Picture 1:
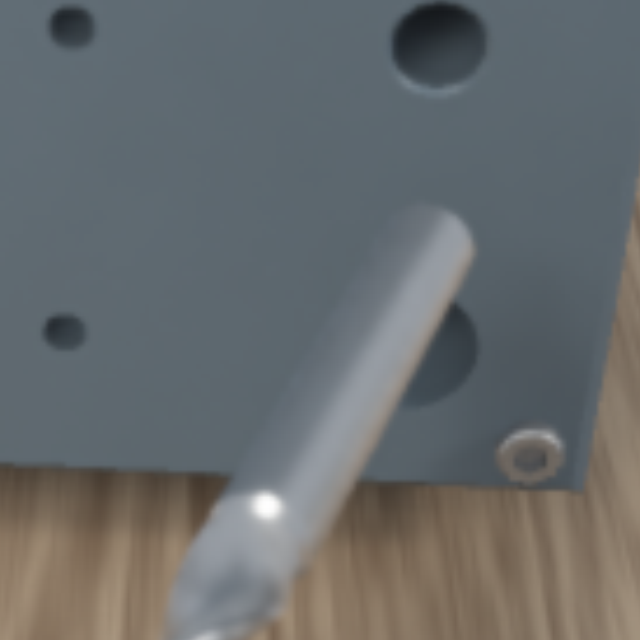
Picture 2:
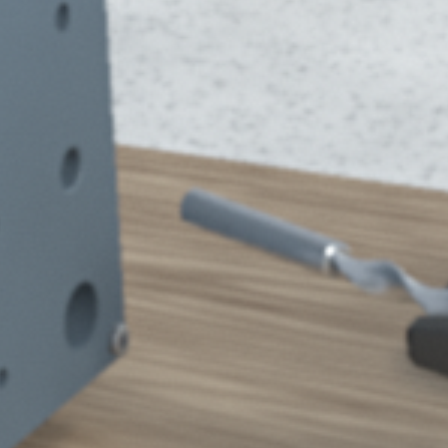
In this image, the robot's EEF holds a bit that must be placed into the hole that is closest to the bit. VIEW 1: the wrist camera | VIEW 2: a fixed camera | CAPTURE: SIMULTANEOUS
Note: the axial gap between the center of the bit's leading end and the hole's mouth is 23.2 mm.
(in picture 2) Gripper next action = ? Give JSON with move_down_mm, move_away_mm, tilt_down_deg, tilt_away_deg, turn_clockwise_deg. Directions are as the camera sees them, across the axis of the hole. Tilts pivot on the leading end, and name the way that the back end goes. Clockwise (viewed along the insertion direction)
{"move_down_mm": -2.9, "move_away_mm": 0.9, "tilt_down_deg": -9, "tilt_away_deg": 18, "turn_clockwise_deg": 0}
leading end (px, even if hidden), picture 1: (430, 240)
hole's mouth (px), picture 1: (439, 48)
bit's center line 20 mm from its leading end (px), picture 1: (335, 408)
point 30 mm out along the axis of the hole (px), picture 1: (473, 269)
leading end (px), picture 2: (190, 205)
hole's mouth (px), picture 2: (72, 169)
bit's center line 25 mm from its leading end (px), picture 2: (300, 247)
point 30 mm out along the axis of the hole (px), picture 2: (233, 194)
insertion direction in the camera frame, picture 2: [-0.84, -0.08, 0.54]
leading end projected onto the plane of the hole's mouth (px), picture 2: (67, 185)
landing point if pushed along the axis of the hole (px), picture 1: (409, 74)
